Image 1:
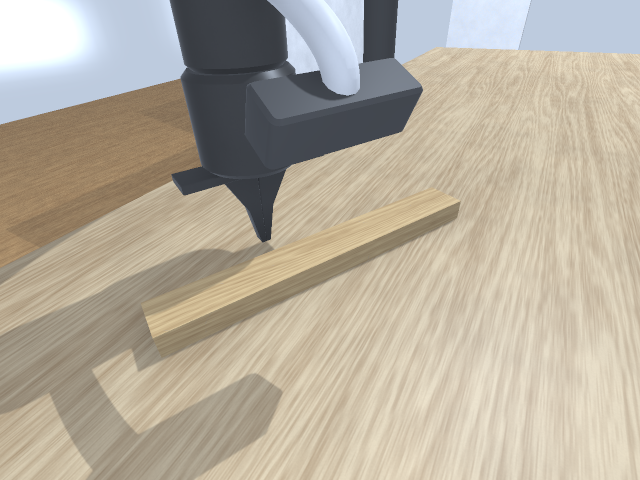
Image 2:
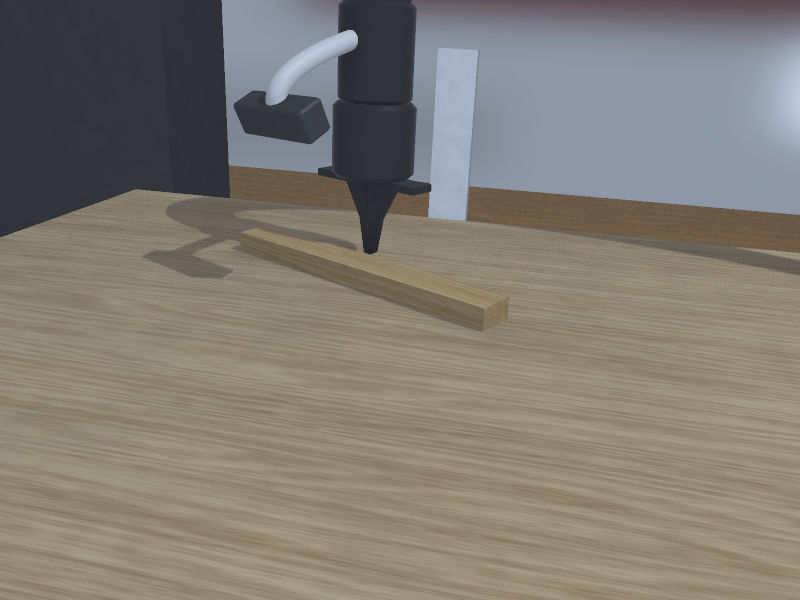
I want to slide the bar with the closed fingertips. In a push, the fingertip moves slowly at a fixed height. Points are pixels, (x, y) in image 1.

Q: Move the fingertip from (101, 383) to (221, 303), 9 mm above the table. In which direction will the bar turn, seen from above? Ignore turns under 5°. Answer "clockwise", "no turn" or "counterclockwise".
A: no turn
